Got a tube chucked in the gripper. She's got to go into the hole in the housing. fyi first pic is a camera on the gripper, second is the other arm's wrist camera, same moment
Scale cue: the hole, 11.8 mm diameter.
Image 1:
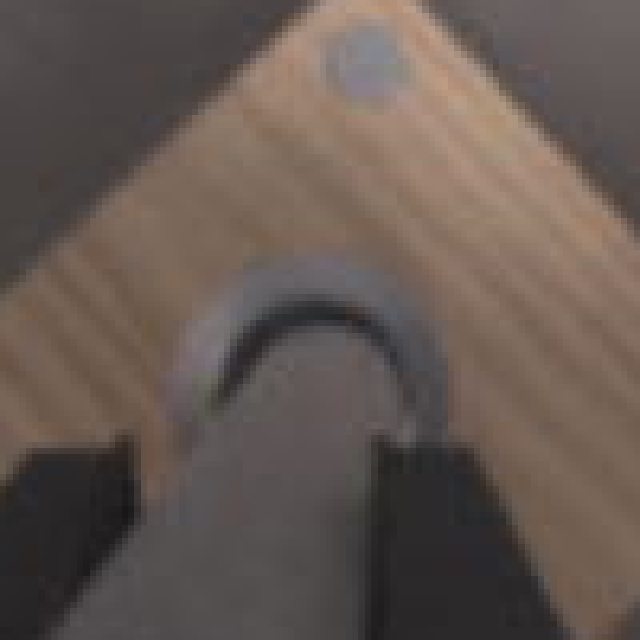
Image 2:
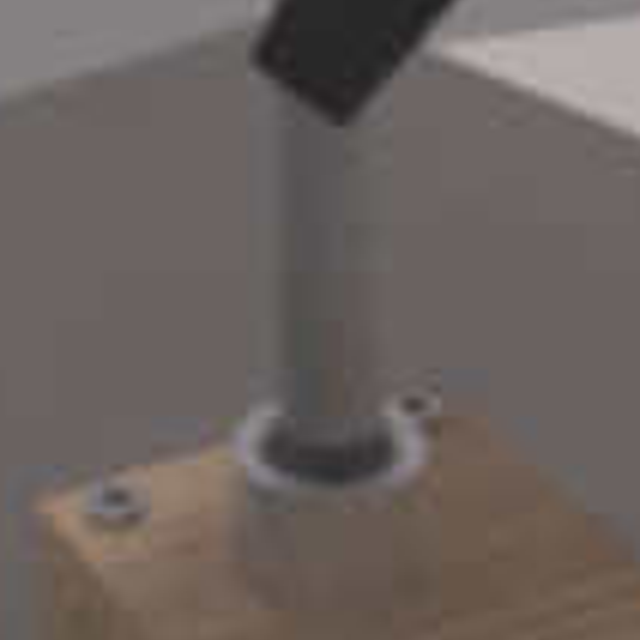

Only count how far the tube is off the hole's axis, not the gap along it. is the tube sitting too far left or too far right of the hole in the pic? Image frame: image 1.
too far right

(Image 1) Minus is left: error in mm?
1 mm

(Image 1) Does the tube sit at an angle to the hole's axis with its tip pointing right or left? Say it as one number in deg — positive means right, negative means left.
0
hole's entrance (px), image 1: (309, 402)
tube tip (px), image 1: (324, 406)
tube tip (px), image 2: (330, 418)
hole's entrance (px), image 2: (329, 443)
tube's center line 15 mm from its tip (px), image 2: (328, 255)
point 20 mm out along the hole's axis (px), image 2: (326, 225)
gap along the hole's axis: 2 mm
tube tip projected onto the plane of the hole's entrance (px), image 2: (330, 437)
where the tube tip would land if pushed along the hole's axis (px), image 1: (326, 401)
